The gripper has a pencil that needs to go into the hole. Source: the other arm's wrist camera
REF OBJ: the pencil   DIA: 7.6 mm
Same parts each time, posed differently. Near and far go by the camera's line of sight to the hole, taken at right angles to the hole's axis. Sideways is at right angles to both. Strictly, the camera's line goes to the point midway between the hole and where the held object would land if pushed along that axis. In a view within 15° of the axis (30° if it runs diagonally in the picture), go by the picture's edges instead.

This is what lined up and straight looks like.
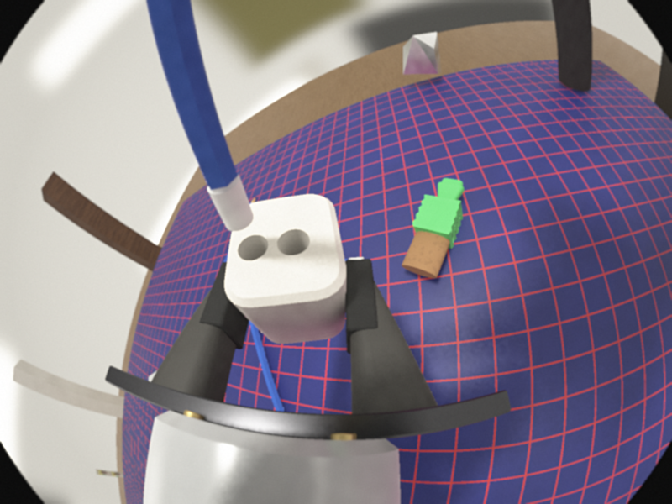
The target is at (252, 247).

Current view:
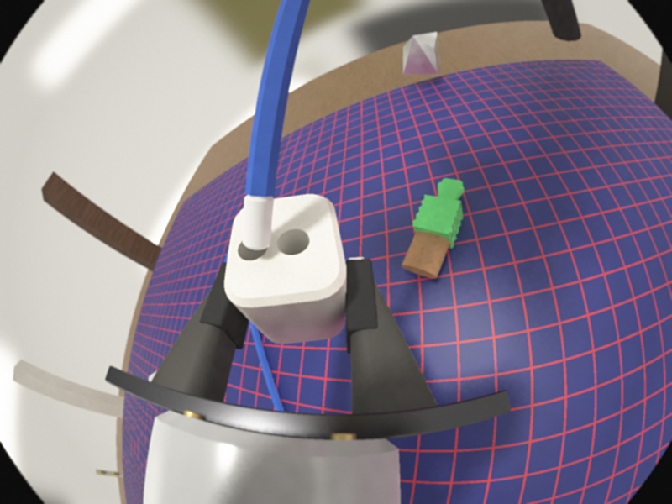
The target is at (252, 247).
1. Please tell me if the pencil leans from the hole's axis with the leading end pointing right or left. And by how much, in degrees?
26° left
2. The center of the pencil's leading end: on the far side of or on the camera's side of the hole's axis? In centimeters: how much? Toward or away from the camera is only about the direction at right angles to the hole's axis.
0.3 cm to the camera's side
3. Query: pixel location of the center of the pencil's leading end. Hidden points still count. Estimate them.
(256, 246)

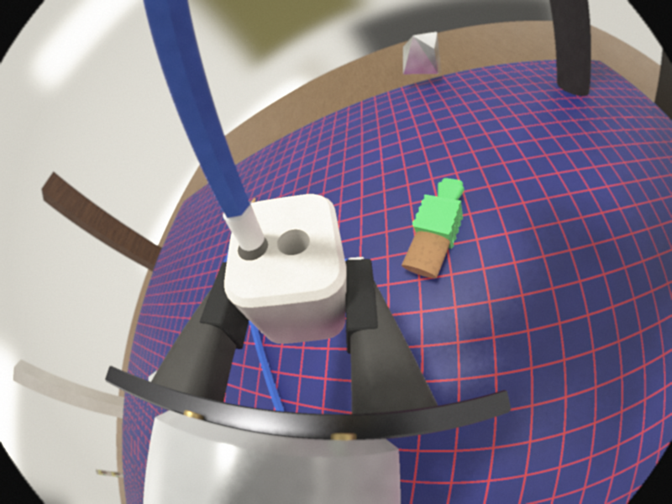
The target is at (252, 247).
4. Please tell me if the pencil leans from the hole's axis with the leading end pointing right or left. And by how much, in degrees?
1° right
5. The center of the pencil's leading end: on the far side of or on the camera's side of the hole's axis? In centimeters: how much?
0.1 cm to the far side
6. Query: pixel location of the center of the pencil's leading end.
(252, 241)

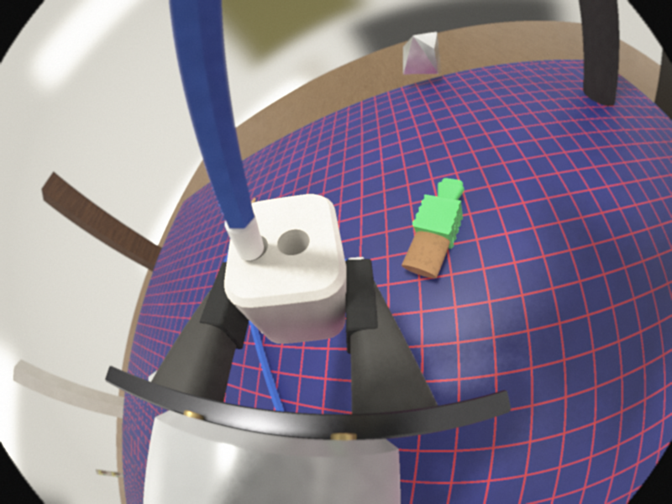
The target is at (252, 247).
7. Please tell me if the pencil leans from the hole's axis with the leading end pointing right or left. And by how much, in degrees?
4° left
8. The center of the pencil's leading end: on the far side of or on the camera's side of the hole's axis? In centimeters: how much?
0.2 cm to the camera's side
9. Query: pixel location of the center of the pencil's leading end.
(250, 250)

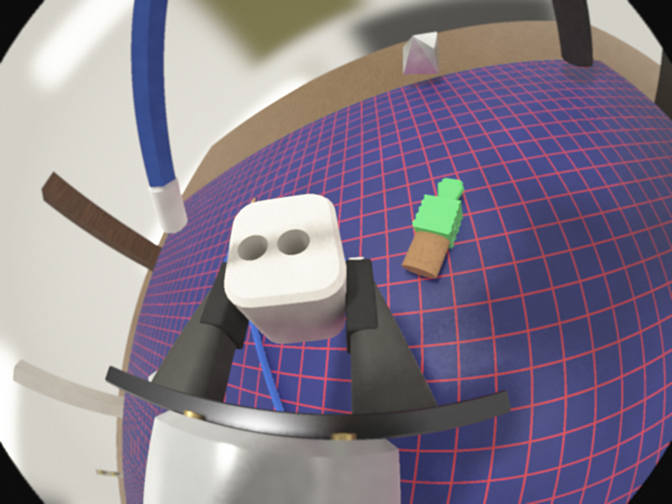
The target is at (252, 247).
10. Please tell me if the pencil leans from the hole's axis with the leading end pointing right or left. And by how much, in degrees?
15° left
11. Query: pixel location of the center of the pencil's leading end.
(175, 226)

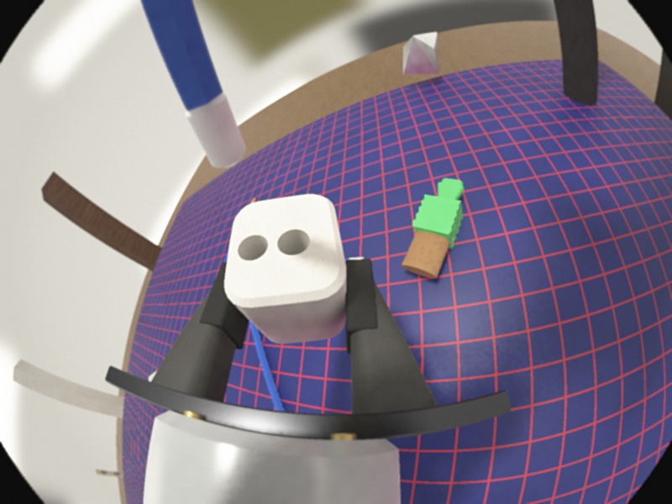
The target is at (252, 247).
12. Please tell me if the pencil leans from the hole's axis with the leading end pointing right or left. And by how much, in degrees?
6° right
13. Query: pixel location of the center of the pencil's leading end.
(230, 158)

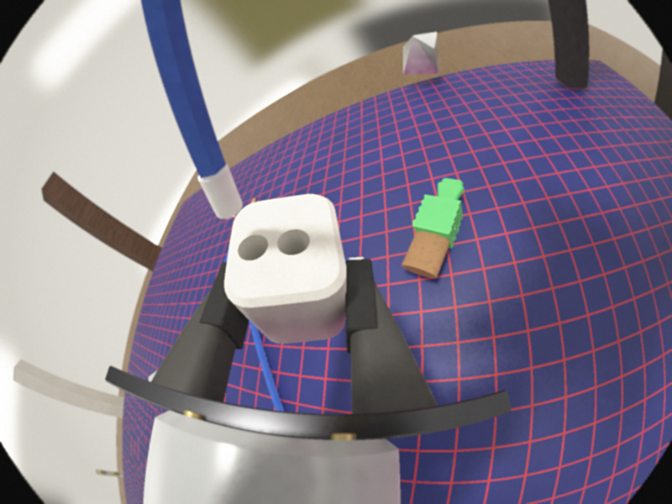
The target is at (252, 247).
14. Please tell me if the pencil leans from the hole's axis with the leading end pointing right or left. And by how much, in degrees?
0°
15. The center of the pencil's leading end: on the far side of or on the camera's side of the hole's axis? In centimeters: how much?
0.5 cm to the far side
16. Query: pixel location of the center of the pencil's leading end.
(230, 211)

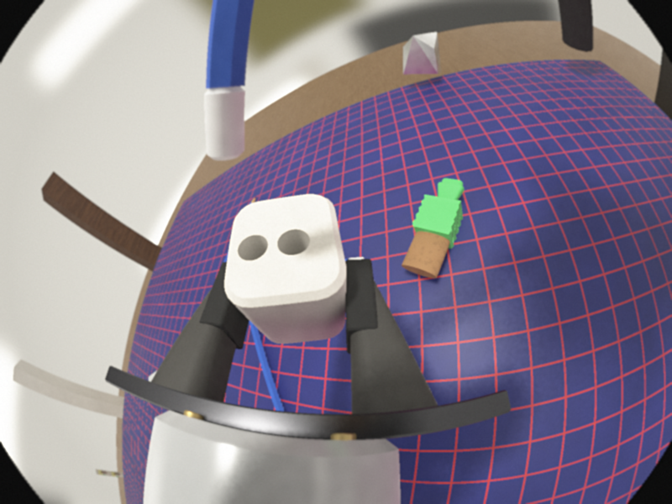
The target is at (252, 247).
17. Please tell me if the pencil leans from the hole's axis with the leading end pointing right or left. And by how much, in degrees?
16° left
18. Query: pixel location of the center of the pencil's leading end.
(225, 156)
